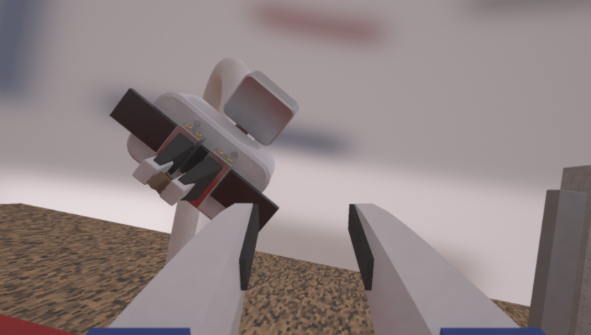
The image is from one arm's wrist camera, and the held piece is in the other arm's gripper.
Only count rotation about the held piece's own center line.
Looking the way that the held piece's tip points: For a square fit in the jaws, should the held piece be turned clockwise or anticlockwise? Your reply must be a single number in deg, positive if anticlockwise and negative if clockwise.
-13.7
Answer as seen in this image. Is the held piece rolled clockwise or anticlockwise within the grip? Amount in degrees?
13.7 degrees clockwise
